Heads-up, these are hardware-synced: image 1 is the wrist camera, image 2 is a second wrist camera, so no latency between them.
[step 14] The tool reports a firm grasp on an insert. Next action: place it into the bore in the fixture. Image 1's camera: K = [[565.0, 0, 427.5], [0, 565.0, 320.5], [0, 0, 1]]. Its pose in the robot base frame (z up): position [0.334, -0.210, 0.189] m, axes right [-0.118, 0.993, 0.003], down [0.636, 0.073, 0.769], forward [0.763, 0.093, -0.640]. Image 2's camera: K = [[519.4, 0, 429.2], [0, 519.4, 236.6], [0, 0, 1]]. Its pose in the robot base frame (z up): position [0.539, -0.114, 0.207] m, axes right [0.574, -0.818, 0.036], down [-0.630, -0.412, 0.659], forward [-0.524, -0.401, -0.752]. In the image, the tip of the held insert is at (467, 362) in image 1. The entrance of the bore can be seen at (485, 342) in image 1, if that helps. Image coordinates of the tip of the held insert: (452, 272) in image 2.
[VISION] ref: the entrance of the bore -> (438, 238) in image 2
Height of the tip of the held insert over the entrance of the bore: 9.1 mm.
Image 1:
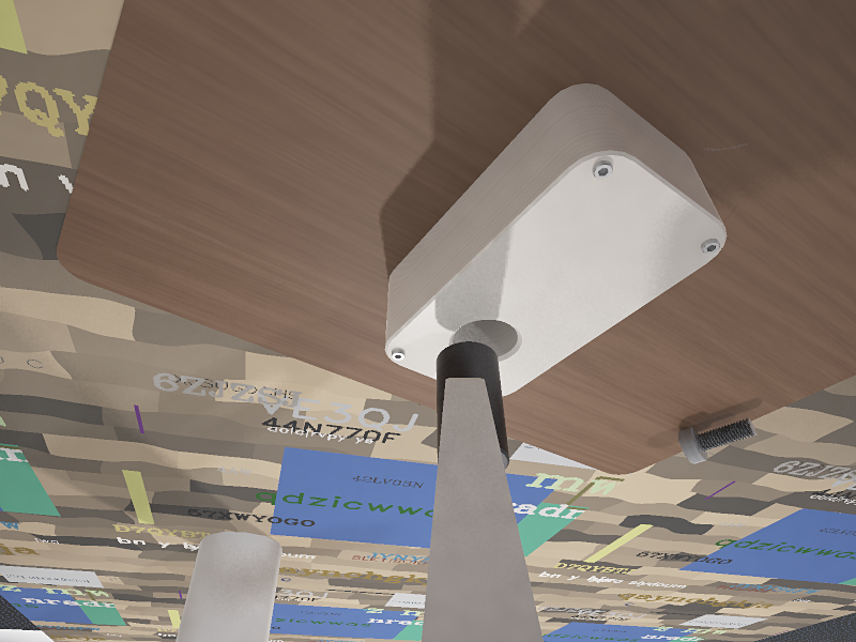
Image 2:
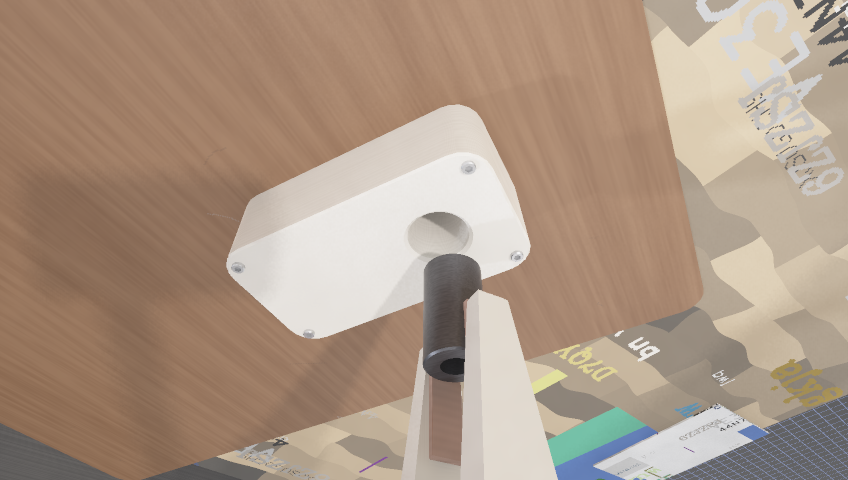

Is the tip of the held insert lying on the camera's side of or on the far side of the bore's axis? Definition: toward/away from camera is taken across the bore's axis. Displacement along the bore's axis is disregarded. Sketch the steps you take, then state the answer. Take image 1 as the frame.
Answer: Image 1: tip at (467, 362), bore at (485, 342)
Image 2: tip at (452, 272), bore at (438, 238)
Let g be the gap along the axis, d the offset away from image 1's camera, and s the offset to the right in image 1
s ≈ -5.5 mm
In image 1 it looks 4.8 mm out along the axis: 0.8 g + 0.61 d + 0.01 s = 4.8
In image 2 it looks 10.4 mm out along the axis: 0.66 g - 0.67 d - 0.33 s = 10.4
Solving: g = 9.0 mm, d = -3.9 mm
So: Camera's side
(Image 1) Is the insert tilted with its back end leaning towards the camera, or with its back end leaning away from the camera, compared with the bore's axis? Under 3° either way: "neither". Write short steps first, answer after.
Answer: If it were straight, the insert would be seen about 55° from end-on
It's seen about 50° from end-on
Its back end leans 55 - 50 = 5° towards the camera, so its tip points away from the camera
So: Towards
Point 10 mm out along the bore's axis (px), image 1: (487, 371)
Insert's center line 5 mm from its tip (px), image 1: (468, 376)
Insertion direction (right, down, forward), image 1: [0.00, -0.77, 0.64]
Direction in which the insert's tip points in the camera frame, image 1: [0.00, -0.71, 0.70]
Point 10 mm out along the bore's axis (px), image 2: (440, 261)
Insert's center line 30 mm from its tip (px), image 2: (455, 363)
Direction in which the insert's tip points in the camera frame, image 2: [0.00, -0.71, 0.70]
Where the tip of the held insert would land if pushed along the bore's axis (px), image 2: (450, 251)
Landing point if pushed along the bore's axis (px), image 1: (465, 336)
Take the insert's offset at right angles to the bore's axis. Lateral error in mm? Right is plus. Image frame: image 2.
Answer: 3.2 mm
